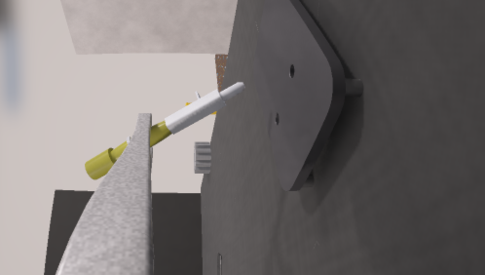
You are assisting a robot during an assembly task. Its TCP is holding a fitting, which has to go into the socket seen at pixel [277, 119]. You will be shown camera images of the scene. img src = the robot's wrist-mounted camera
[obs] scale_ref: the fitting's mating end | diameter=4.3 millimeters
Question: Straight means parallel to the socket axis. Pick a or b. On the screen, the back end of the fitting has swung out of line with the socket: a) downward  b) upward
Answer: a

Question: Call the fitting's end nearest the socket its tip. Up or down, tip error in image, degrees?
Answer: Up 30°

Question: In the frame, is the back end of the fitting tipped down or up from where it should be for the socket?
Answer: down

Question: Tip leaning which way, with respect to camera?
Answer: Toward the camera.

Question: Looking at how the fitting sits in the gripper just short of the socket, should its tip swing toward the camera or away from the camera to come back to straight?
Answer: Its tip should swing 14° away from the camera.

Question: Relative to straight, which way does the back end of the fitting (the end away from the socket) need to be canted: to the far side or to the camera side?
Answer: Camera side

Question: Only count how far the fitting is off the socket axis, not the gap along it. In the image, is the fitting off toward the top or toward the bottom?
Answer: Top

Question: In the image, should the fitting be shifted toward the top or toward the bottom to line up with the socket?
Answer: Toward the bottom

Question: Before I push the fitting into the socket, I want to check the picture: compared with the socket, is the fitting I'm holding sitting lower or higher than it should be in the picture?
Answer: higher

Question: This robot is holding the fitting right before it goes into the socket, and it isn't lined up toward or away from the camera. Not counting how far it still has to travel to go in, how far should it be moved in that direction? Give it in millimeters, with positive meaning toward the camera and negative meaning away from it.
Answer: +7.0 mm
